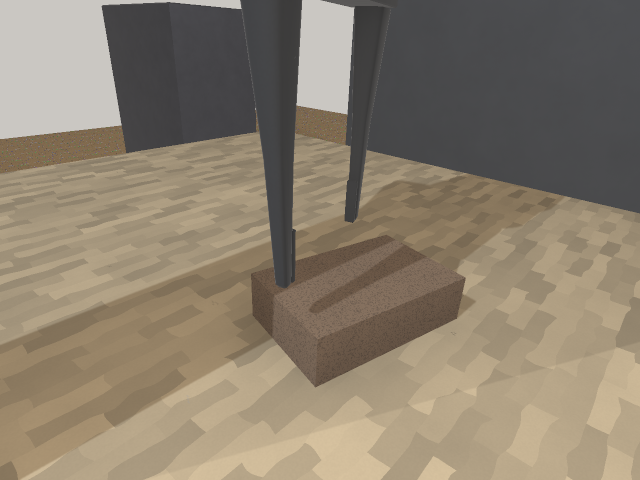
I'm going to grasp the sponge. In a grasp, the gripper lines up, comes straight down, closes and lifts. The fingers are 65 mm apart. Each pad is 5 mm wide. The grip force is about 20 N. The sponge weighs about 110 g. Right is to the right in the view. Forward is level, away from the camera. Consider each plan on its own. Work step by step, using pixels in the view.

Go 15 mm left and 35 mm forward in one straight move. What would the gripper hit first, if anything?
Path of the gripper's tip: (323, 246) to (295, 216)
Height above the table: 46 mm to 46 mm
Nothing is in the way.
Answer: Nothing

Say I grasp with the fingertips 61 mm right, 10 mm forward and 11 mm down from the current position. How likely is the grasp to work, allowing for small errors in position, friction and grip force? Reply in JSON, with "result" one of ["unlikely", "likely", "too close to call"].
Open fingertips: (431, 294) and (454, 237)
Their height above the table: 35 mm
Way in: clear.
Between the pads: nothing. They close 9 mm short of it.
Answer: {"result": "unlikely"}
